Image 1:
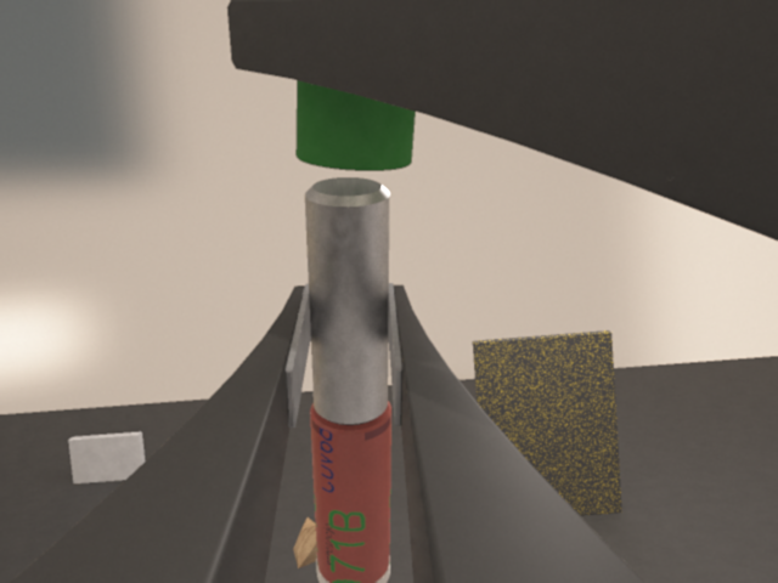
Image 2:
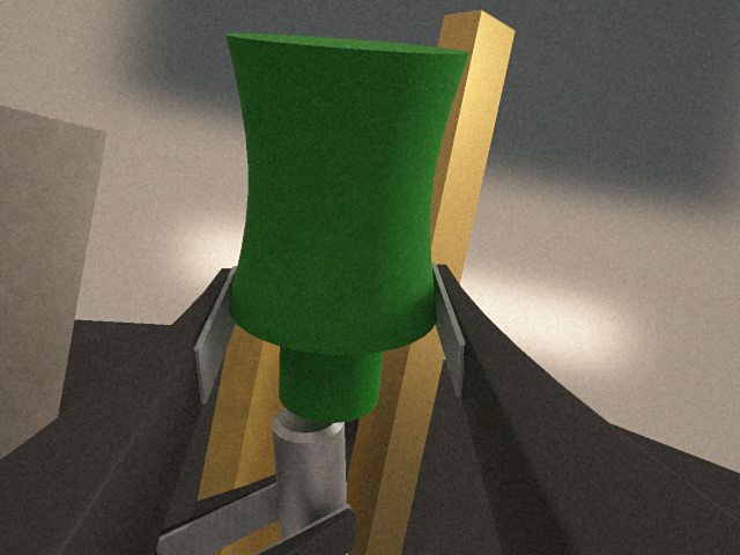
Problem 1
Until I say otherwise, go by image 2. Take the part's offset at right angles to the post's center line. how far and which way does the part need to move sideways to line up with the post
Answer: 5.0 mm left
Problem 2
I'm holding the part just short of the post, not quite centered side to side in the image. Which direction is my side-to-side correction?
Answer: Leftward.
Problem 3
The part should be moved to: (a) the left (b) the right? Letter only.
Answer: a
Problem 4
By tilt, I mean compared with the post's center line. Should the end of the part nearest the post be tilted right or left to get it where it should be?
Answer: right
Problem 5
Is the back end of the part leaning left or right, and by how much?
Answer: Right, 5°
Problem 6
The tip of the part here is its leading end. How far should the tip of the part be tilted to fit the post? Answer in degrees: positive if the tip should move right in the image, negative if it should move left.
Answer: +5°
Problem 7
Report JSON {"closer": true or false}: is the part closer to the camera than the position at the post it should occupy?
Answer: {"closer": false}
